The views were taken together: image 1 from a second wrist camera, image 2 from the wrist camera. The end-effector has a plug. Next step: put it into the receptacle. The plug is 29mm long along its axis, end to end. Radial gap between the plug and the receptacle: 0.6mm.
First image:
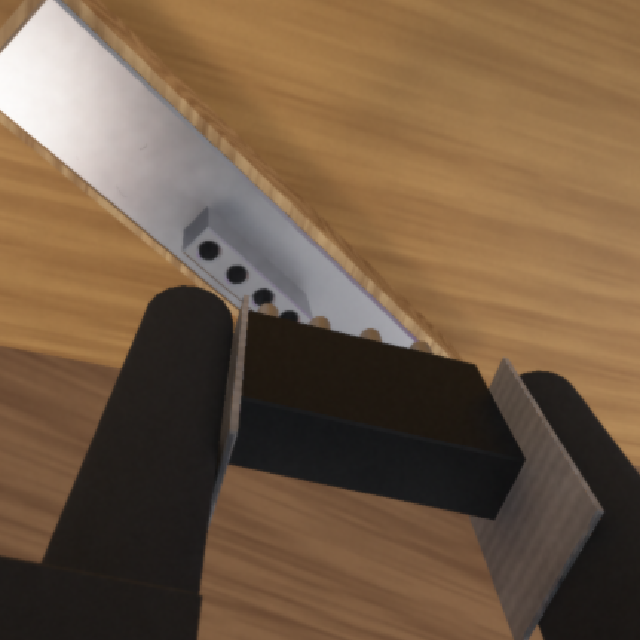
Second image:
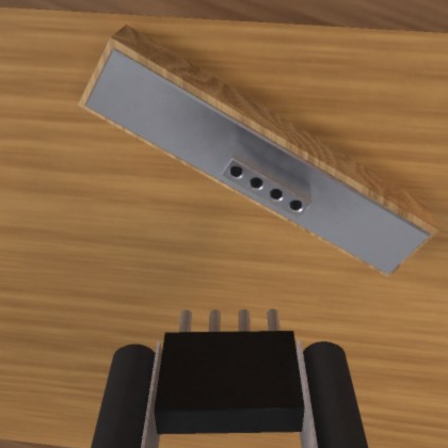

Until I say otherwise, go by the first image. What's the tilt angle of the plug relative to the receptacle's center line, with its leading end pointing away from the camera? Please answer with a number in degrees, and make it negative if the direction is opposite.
4
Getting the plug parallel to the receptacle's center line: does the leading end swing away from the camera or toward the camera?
Toward
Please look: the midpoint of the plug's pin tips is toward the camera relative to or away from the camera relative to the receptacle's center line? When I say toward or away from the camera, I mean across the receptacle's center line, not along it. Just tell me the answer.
Toward
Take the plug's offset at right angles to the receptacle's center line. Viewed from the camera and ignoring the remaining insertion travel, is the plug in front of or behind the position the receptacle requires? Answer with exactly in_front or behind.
in_front
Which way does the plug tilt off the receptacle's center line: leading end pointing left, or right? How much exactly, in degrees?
Right, 5°
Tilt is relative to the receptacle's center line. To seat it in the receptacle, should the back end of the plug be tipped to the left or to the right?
right
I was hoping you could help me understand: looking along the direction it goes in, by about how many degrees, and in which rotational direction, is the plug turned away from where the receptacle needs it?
31° counterclockwise
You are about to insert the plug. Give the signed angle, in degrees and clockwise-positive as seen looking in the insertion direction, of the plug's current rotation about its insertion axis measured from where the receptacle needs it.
-31°
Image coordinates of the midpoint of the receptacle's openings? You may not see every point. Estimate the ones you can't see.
(250,287)
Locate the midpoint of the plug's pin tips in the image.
(344,331)
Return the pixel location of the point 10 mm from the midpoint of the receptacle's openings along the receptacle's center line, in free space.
(253,311)
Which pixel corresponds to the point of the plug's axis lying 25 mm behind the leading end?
(365,436)
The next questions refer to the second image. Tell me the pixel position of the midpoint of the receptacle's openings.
(266,189)
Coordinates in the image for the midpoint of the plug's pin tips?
(229,313)
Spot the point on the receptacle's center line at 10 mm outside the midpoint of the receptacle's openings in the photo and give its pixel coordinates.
(265,207)
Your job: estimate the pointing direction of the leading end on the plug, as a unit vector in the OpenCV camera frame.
[-0.02, -0.46, 0.89]
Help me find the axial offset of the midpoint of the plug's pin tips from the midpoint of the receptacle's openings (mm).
39 mm
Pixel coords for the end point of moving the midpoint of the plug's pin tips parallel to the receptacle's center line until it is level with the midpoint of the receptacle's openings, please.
(241,224)
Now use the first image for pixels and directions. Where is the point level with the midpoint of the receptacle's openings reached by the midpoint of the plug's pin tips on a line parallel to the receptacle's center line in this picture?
(308,230)
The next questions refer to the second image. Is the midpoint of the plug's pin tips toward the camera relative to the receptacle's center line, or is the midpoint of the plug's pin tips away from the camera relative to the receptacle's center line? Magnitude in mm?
Away, 16 mm
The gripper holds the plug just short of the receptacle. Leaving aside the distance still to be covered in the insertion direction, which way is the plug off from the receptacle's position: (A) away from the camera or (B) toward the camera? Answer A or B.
A
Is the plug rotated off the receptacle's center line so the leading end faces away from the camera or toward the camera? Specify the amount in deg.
Toward, 1°
